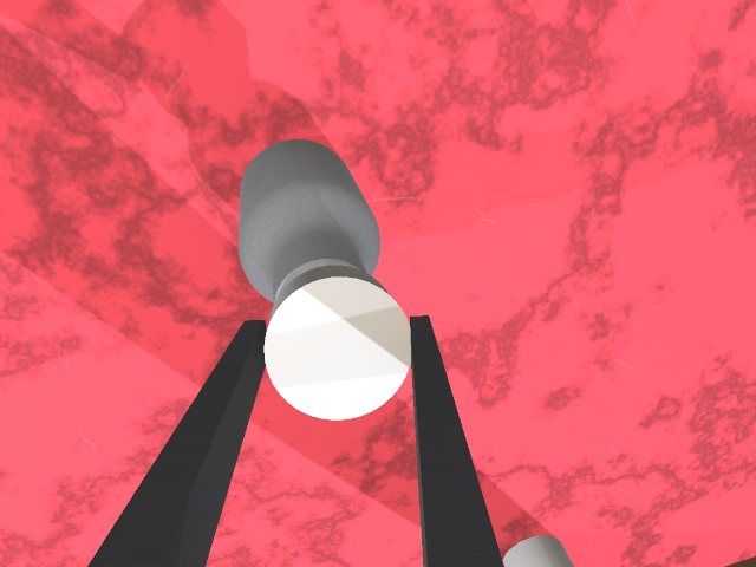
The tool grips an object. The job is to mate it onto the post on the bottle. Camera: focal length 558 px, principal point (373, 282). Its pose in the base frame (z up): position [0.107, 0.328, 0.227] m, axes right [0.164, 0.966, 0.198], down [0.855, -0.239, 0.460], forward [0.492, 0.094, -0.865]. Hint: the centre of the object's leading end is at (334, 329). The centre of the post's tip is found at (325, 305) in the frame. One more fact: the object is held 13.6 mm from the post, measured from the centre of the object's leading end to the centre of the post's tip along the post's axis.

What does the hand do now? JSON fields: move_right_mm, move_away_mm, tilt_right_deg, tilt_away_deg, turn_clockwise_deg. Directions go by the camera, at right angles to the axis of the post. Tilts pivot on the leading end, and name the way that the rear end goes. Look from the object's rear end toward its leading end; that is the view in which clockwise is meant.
{"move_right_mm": -0.8, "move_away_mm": 0.6, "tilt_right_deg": 0, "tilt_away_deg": 18, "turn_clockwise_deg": 0}

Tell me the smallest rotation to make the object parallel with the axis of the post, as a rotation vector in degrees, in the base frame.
[-1, 18, 0]

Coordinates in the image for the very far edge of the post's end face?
(335, 344)

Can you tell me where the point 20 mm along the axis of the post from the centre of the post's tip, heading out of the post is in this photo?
(335, 345)

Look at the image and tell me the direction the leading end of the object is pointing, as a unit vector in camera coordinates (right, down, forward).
[-0.13, -0.17, 0.98]

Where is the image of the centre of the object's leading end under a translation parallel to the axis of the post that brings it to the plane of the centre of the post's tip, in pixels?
(327, 302)

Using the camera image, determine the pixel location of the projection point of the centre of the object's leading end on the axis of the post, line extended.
(332, 331)

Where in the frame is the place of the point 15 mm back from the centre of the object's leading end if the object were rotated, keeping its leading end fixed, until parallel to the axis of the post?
(343, 363)

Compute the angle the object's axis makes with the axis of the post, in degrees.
18.3 deg
